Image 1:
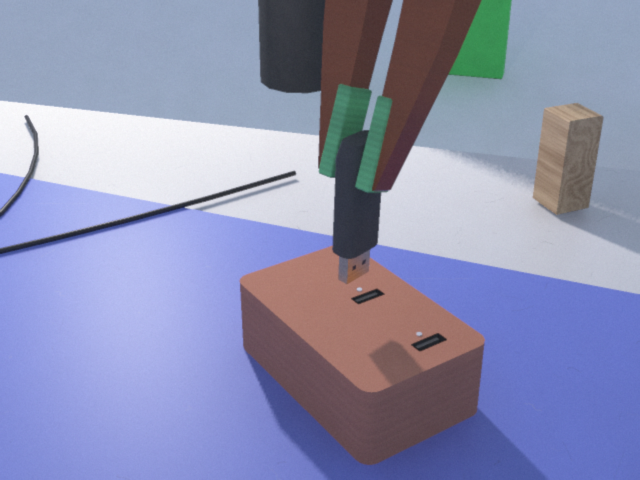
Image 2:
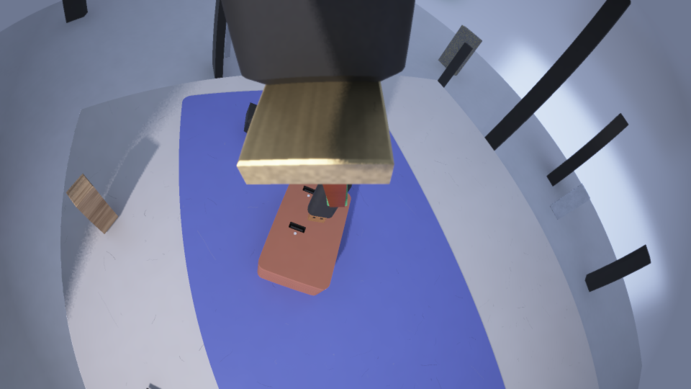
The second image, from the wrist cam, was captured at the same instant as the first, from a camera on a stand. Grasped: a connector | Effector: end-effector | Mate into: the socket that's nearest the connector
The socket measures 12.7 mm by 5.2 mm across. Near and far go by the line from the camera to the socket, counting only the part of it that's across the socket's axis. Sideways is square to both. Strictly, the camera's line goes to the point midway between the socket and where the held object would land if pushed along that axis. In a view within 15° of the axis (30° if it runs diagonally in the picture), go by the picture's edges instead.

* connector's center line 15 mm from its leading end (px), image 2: [321, 208]
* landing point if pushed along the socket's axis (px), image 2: [311, 227]

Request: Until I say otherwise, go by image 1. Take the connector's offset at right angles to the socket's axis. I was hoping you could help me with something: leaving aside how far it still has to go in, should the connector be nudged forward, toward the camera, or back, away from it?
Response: back

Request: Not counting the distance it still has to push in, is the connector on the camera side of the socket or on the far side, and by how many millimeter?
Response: On the camera side, 9.6 mm.
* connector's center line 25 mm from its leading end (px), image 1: [356, 215]
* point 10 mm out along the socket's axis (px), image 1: [368, 273]

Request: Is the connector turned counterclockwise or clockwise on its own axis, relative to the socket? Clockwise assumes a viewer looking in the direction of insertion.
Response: counterclockwise
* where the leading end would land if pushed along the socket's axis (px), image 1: [352, 310]
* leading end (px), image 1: [353, 275]
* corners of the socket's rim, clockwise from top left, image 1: [350, 298], [377, 288], [385, 294], [358, 304]
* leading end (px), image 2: [315, 219]
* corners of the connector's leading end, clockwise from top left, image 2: [307, 214], [324, 217], [323, 223], [307, 220]

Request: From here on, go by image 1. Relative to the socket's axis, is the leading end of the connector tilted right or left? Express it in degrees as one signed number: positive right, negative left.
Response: -2

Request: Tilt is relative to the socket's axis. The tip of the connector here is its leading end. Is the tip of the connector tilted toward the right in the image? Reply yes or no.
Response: no

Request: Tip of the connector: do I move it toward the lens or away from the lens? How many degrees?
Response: Toward the lens, 2°

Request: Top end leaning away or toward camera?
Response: toward
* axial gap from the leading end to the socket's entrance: 14.6 mm
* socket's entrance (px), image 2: [297, 227]
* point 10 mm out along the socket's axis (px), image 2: [299, 221]
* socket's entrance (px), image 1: [367, 296]
